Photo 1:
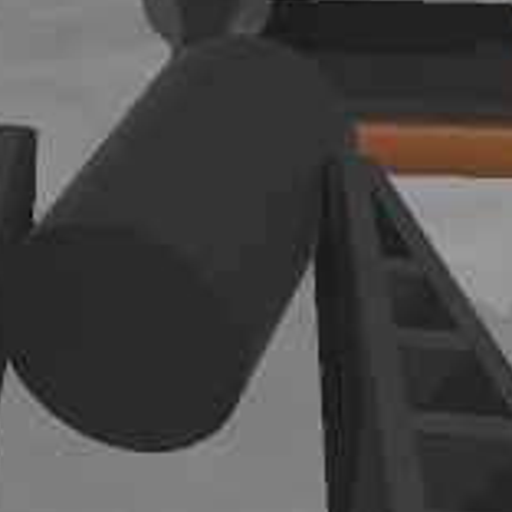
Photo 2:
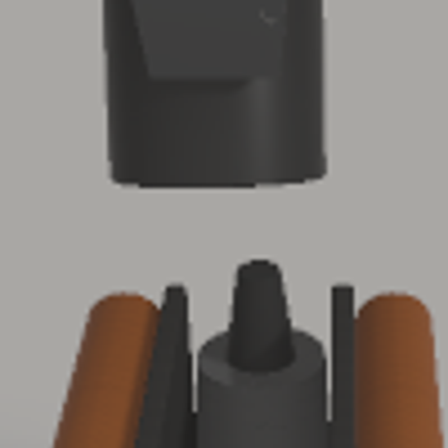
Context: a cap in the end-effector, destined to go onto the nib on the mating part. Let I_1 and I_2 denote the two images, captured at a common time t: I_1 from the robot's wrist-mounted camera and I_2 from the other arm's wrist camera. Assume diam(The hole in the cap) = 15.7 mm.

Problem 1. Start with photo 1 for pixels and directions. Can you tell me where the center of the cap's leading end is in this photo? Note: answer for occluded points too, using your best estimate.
(251, 133)
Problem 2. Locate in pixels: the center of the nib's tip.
(204, 40)
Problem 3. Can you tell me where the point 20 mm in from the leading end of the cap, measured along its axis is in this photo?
(174, 250)
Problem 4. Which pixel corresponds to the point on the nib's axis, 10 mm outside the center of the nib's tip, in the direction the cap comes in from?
(201, 90)
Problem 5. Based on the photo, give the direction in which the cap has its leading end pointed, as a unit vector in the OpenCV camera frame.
[0.39, -0.39, 0.84]
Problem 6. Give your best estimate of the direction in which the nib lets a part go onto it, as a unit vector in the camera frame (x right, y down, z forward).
[0.09, -0.42, 0.90]
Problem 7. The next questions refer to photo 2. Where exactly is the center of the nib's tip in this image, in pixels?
(258, 269)
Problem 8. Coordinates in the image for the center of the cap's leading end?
(218, 178)
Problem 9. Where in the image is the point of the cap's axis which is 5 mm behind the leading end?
(217, 123)
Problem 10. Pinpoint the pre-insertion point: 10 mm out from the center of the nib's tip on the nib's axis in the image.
(255, 174)
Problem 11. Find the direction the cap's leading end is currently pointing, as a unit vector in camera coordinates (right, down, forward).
[0.01, 0.99, 0.16]
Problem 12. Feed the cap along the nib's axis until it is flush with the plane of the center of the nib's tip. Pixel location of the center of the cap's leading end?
(223, 291)
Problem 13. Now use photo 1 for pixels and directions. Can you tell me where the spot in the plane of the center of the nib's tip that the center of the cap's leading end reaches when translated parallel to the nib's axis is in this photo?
(251, 72)
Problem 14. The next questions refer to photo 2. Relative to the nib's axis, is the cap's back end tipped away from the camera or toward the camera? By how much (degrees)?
18° away
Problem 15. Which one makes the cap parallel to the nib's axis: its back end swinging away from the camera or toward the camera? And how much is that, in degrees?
18° toward
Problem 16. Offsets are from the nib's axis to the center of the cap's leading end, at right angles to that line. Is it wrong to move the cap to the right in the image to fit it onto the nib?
No
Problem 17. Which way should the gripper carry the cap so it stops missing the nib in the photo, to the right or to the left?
It should carry it to the right.
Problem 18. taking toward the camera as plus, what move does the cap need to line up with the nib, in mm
-4.4 mm
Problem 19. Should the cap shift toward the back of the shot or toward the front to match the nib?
Toward the back
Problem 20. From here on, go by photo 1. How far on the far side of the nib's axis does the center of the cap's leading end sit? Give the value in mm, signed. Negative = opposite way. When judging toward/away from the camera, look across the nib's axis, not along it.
3.3
